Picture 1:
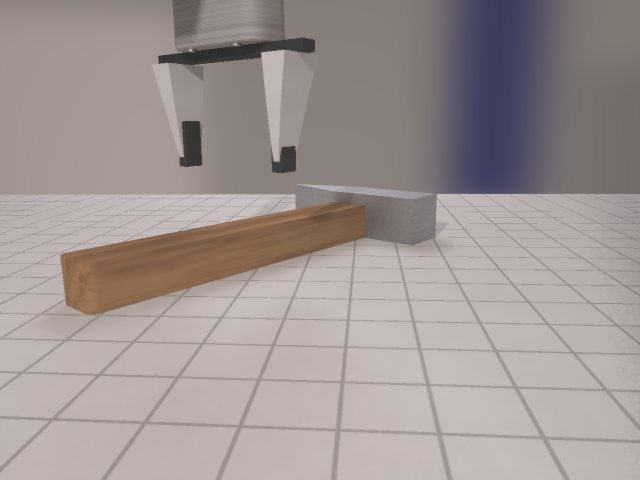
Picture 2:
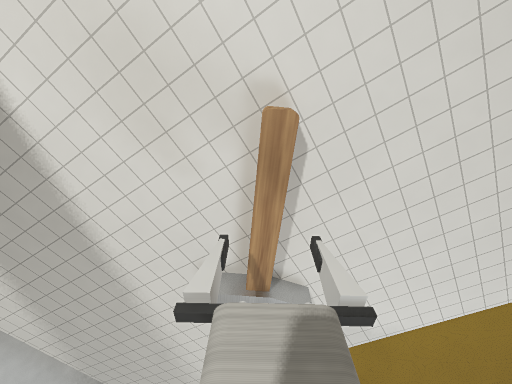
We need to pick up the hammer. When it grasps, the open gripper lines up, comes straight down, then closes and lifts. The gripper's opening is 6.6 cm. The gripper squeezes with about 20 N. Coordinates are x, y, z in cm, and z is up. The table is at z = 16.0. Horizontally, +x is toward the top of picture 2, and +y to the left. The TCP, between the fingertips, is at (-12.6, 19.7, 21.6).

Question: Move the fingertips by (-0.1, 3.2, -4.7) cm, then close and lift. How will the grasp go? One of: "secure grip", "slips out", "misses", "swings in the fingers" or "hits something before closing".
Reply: hits something before closing

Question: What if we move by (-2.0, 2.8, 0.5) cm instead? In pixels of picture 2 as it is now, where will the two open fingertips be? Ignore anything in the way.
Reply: (196, 263) and (275, 264)

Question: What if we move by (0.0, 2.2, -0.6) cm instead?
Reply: (203, 234) and (282, 236)

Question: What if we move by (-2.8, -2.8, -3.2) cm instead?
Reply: (262, 241) and (328, 242)
